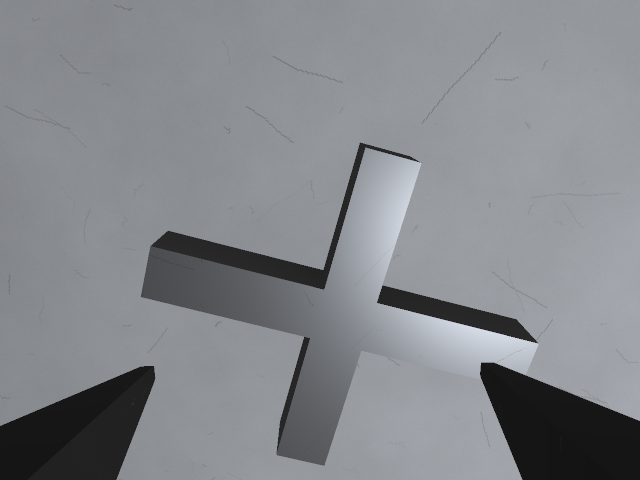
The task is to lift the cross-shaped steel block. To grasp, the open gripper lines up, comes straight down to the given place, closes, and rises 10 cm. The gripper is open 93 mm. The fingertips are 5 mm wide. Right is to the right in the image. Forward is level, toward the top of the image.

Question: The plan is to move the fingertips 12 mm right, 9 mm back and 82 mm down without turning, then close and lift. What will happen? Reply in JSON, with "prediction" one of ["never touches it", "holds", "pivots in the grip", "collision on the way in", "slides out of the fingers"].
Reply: {"prediction": "collision on the way in"}

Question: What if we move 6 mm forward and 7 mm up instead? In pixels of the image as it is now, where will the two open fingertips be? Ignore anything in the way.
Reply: (144, 365) and (491, 361)

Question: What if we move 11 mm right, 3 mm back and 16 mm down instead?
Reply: (204, 355) and (498, 352)

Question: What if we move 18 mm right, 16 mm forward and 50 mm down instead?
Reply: (240, 264) and (490, 261)

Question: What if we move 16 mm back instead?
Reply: (159, 420) and (475, 417)
